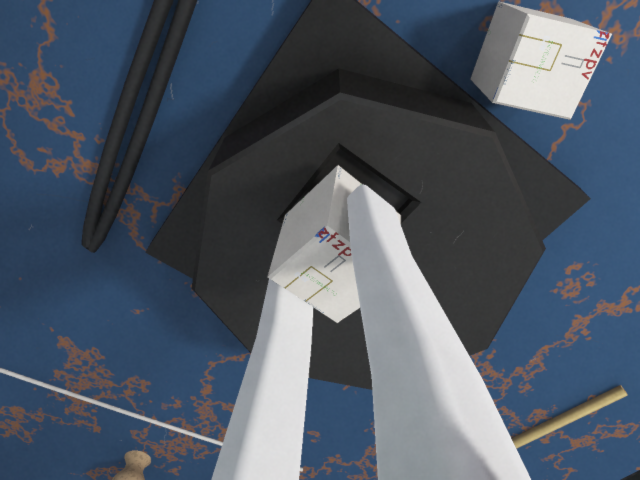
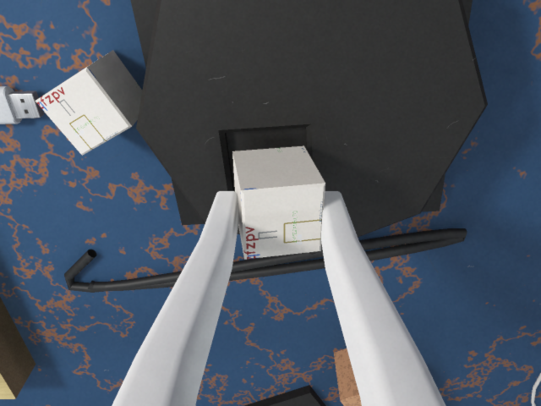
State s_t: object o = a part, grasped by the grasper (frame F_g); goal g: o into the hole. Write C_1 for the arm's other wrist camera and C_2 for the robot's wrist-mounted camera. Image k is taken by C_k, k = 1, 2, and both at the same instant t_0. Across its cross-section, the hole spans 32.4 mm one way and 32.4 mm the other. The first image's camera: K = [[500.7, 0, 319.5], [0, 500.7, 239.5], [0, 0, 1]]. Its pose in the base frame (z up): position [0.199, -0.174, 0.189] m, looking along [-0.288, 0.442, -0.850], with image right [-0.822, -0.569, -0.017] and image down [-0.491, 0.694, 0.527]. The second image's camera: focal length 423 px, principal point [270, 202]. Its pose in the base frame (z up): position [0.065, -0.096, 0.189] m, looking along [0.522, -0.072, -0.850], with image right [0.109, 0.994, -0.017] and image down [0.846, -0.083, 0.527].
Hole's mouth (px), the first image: [348, 211]
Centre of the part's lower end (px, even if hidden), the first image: [342, 213]
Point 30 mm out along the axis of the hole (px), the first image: [351, 258]
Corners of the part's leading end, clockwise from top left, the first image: [289, 213], [338, 166], [396, 213], [345, 254]
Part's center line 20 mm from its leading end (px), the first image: [336, 251]
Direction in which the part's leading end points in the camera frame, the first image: [0.12, -0.64, 0.76]
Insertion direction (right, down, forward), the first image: [0.02, -0.53, 0.85]
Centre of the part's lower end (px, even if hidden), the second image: [268, 179]
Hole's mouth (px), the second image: [268, 168]
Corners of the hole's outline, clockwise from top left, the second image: [224, 134], [306, 129], [308, 199], [234, 204]
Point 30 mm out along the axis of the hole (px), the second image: [266, 207]
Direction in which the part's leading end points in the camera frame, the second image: [-0.16, -0.51, 0.85]
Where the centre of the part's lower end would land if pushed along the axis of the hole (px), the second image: [269, 174]
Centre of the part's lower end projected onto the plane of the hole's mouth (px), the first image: [341, 207]

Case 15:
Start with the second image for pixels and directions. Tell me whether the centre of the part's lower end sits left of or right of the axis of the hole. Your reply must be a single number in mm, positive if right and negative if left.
0.4

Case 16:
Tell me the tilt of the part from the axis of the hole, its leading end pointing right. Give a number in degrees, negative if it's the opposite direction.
-10

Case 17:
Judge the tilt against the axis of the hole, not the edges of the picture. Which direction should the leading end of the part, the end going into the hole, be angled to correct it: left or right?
right

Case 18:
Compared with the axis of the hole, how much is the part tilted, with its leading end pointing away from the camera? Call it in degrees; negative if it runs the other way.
1

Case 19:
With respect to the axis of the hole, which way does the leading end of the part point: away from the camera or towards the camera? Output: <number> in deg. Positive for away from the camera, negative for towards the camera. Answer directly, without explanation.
1

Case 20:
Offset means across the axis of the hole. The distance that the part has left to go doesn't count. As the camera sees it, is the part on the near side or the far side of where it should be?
the far side

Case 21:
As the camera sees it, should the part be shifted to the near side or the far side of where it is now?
the near side

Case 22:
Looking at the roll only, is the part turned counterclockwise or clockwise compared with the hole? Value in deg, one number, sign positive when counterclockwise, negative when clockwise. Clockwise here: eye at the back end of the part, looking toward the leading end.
-4

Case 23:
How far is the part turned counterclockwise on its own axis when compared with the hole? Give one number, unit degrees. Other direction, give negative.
-4
